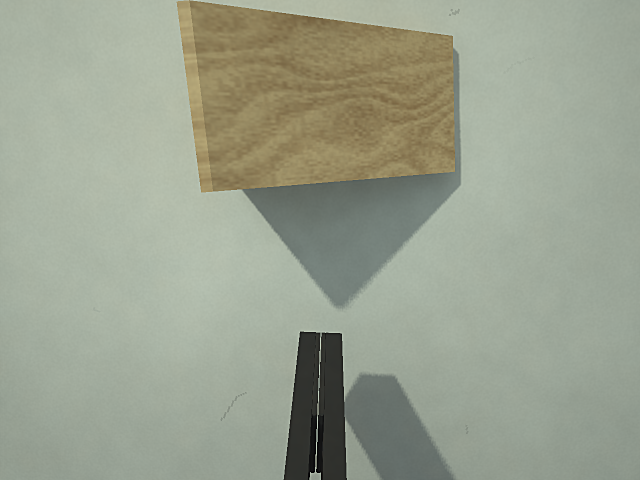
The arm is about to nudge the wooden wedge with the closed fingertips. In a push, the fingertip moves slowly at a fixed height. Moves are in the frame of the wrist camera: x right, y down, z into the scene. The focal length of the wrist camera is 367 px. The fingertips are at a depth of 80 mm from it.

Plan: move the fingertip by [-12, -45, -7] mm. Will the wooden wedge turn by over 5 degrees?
Yes

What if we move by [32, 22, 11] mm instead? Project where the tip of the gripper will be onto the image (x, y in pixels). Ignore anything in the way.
[447, 435]

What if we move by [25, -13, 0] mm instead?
[434, 303]

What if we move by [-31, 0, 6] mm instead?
[189, 352]

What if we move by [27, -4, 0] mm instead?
[441, 341]
